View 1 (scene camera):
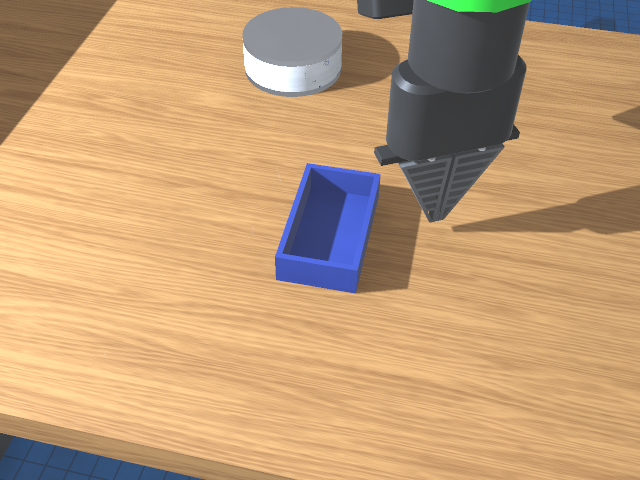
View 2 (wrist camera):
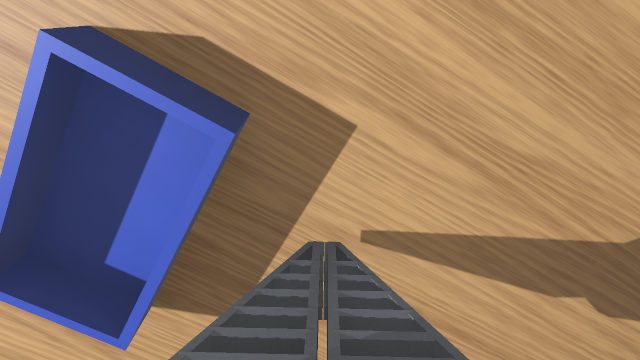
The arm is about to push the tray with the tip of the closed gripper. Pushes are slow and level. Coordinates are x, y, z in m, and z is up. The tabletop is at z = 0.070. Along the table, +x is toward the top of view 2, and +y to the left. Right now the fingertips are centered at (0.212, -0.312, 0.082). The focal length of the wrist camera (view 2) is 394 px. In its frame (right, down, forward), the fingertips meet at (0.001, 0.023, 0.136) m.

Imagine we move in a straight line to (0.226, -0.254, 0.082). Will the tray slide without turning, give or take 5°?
Yes

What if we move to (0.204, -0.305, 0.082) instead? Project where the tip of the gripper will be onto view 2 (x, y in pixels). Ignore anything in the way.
(306, 266)

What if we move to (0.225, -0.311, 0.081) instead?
(322, 215)

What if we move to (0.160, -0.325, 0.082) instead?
(357, 359)
